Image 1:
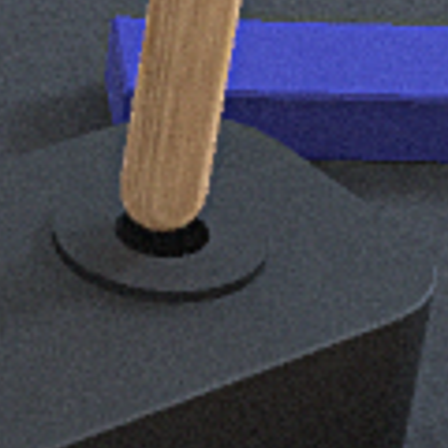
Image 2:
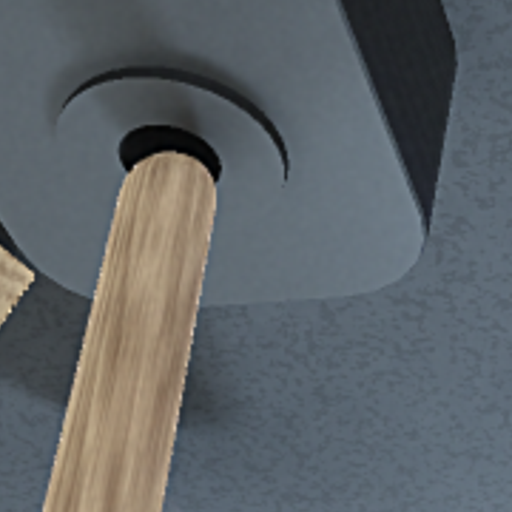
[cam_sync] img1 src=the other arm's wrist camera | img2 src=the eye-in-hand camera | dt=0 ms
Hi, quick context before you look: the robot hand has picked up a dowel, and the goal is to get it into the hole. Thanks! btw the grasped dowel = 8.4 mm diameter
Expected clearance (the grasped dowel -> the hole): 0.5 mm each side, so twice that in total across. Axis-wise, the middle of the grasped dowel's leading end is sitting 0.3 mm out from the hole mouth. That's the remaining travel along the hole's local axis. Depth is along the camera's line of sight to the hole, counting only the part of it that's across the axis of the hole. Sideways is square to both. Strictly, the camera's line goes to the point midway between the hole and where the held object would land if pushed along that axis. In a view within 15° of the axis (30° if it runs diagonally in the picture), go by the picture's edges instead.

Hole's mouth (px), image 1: (161, 231)
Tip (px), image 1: (157, 225)
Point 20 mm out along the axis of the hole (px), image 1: (183, 46)
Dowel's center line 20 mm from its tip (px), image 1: (190, 29)
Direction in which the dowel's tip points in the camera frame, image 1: [-0.13, 0.81, 0.57]
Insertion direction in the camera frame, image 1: [-0.06, 0.74, 0.67]
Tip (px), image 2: (176, 161)
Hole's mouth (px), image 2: (170, 160)
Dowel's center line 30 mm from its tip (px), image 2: (107, 490)
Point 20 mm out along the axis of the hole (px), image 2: (98, 349)
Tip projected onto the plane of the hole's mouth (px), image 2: (177, 159)
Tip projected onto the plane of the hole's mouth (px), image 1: (156, 228)

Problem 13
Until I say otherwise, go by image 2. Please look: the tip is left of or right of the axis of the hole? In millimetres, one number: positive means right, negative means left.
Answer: +1

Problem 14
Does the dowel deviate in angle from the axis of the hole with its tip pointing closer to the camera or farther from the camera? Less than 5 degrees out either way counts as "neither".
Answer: neither

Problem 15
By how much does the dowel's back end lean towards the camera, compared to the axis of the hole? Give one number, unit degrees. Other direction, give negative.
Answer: -4

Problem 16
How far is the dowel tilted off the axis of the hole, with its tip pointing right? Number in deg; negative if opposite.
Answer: -7

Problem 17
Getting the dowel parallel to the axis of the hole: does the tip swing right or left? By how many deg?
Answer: Right, 7 degrees

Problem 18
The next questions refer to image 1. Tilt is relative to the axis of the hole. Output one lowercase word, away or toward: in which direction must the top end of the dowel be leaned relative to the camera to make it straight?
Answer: toward
